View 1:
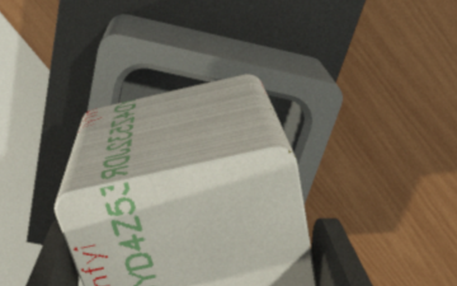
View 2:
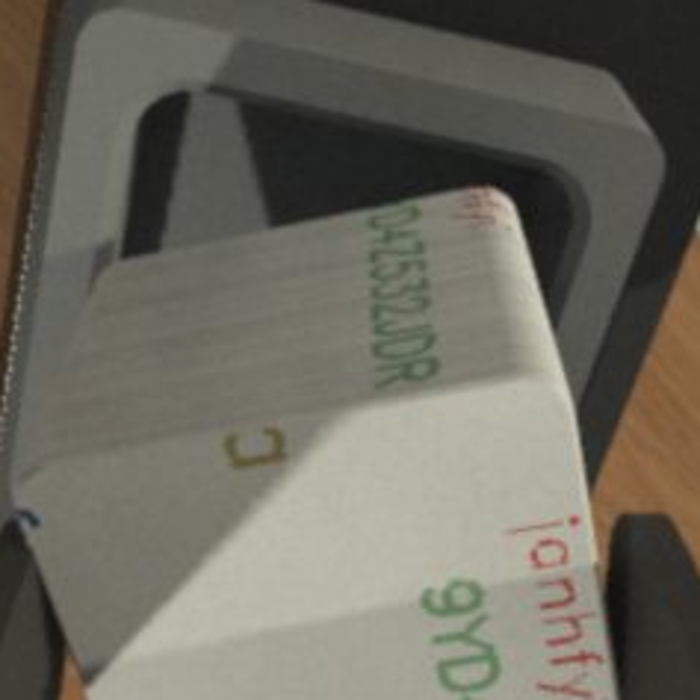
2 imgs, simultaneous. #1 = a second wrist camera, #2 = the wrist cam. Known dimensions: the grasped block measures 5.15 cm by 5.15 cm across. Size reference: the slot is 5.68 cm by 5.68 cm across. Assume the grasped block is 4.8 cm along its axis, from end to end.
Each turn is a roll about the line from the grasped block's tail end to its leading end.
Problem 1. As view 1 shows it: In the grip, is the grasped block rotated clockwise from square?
No

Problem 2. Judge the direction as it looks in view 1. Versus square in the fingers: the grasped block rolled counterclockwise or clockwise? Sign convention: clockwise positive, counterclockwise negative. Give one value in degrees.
-12

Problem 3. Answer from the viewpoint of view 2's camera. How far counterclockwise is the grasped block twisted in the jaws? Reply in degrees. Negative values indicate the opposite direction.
12
